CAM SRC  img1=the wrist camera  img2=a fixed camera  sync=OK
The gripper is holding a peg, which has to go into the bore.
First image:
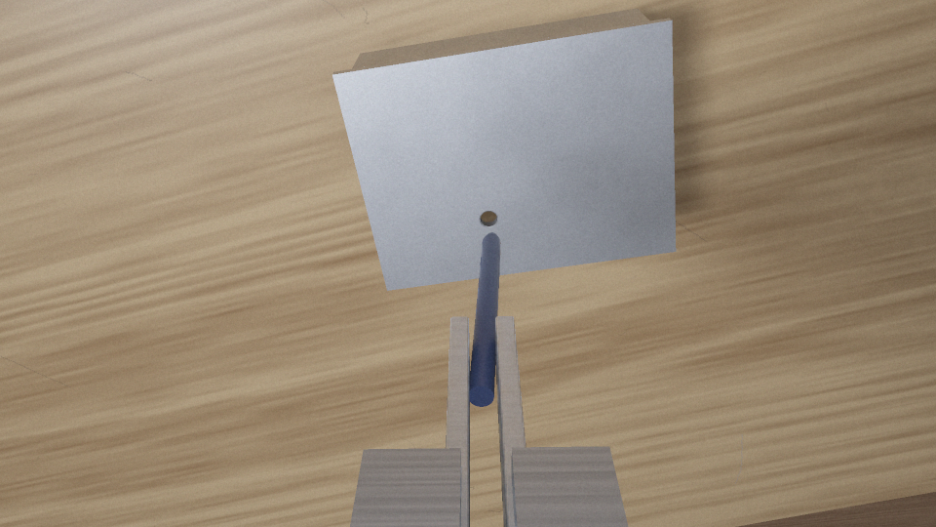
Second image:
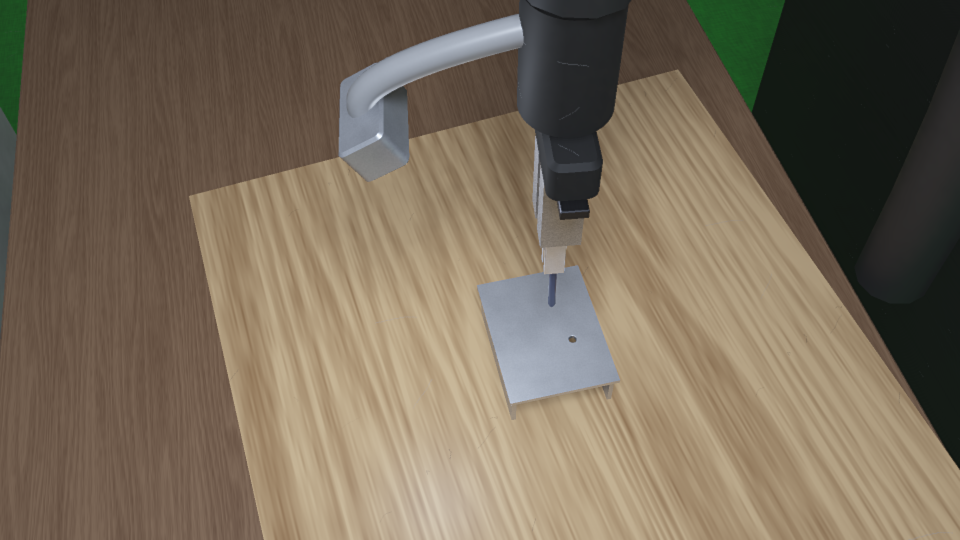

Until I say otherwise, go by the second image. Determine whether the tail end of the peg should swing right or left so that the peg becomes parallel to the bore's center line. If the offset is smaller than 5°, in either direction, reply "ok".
ok
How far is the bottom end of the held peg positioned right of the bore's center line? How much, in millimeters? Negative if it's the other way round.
-15.5
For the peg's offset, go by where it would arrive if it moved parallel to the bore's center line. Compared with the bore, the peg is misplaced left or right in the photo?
Left
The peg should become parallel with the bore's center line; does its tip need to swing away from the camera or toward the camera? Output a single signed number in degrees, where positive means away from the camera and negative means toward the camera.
-4
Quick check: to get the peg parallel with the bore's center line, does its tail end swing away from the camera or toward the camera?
Away
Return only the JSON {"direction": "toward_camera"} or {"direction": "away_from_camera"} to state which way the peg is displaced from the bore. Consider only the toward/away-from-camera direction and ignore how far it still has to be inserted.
{"direction": "toward_camera"}
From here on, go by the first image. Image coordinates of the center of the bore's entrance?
x=488, y=219
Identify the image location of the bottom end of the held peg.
x=491, y=237
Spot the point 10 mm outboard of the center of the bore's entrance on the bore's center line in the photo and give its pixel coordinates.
x=489, y=234
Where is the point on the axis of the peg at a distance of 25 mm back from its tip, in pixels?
x=488, y=288
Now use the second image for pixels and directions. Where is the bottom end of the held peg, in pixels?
x=551, y=305
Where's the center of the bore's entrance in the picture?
x=572, y=339
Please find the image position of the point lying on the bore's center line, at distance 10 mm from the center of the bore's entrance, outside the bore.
x=573, y=330
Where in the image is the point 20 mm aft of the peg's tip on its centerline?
x=552, y=288
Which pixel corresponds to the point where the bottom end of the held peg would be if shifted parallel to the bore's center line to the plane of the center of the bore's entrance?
x=548, y=341
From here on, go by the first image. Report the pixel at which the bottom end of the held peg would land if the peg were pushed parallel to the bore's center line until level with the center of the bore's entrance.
x=488, y=171
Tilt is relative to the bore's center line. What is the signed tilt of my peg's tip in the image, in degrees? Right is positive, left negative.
3°
